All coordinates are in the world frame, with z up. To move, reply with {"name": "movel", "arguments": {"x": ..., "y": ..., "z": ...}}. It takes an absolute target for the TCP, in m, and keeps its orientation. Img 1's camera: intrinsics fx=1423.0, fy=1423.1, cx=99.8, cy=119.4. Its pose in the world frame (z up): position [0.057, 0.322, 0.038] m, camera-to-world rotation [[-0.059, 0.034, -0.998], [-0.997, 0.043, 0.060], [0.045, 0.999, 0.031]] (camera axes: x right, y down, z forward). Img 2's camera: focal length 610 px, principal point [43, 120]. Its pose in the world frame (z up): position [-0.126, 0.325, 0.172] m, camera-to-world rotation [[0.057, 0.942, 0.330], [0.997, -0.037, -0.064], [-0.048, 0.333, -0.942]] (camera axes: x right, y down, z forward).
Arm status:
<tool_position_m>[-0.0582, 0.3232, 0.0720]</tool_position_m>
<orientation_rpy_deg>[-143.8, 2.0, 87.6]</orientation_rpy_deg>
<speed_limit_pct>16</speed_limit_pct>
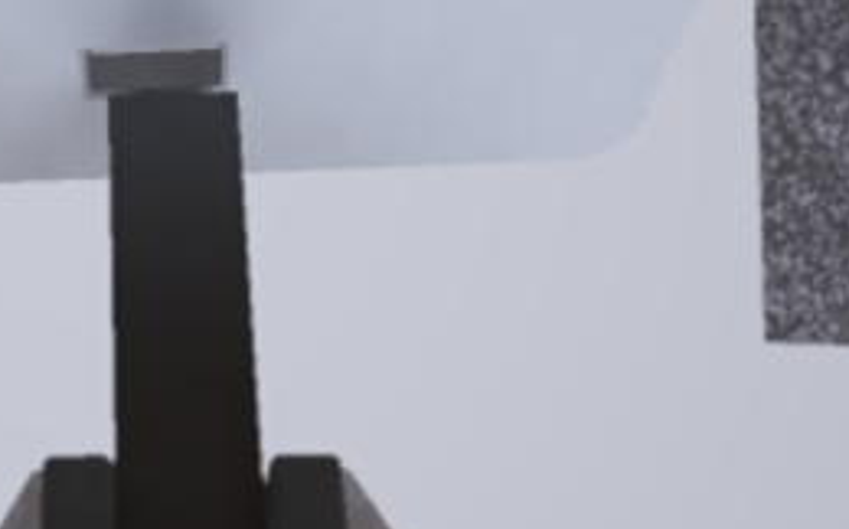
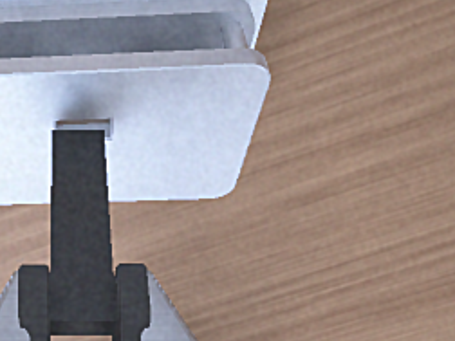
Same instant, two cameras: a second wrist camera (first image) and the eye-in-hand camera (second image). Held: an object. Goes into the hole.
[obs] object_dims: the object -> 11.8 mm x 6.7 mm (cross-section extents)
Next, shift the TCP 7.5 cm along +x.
{"name": "movel", "arguments": {"x": 0.0168, "y": 0.3232, "z": 0.0720}}
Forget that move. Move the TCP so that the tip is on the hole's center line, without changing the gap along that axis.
{"name": "movel", "arguments": {"x": -0.0570, "y": 0.3247, "z": 0.0712}}
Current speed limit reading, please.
16%
